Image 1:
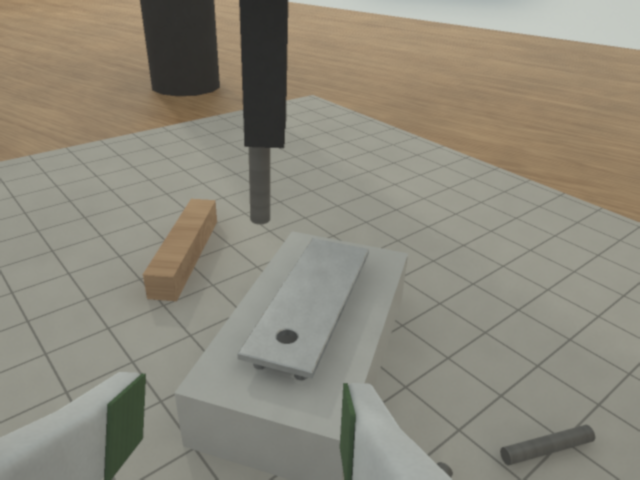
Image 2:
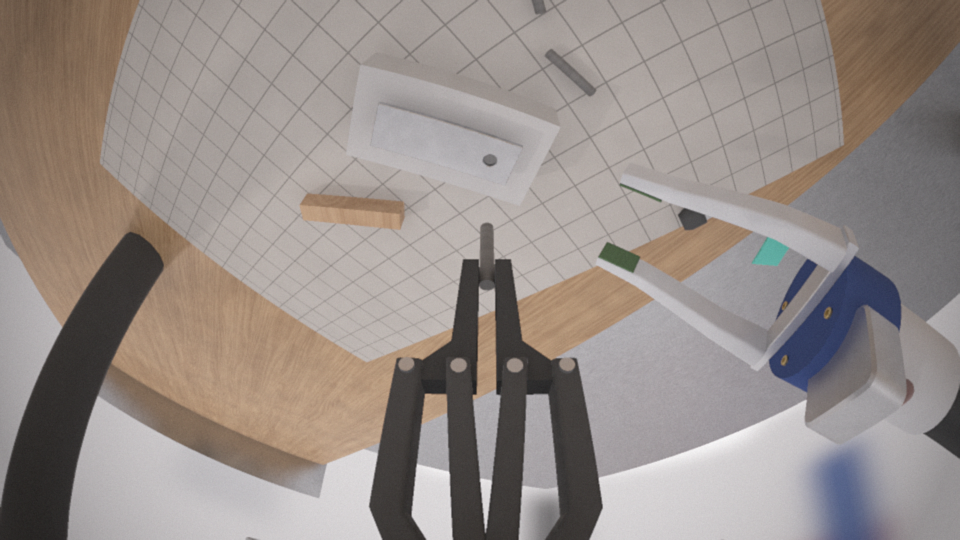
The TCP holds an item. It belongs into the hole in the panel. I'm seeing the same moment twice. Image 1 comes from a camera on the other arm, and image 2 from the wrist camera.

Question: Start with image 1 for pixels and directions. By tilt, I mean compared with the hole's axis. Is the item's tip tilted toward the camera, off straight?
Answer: No.
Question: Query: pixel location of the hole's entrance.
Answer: [287, 335]
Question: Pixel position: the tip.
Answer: [260, 219]
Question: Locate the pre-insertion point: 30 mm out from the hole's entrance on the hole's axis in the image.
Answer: [286, 261]
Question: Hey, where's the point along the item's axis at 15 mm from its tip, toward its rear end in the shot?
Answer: [259, 172]
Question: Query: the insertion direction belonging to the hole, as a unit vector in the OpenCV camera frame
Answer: [-0.03, 0.85, 0.52]
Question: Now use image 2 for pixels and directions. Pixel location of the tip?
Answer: [486, 227]
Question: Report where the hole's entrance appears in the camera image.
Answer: [490, 160]
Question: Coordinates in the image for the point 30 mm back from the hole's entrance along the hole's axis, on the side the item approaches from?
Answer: [487, 193]
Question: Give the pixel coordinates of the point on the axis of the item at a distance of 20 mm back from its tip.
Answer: [486, 259]
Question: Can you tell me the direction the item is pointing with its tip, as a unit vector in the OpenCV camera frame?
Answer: [0.01, -0.71, 0.70]
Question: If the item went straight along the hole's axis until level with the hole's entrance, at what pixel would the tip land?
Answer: [491, 173]
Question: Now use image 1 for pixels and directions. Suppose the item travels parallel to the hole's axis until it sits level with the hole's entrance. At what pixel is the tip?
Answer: [264, 337]
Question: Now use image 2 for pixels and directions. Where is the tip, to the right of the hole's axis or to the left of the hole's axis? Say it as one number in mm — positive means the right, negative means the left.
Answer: 1
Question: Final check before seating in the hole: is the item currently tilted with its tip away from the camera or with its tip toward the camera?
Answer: It is tilted with its tip 2° away from the camera.
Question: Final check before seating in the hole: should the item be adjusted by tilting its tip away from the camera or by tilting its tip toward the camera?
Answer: It should be adjusted by tilting its tip 2° toward the camera.
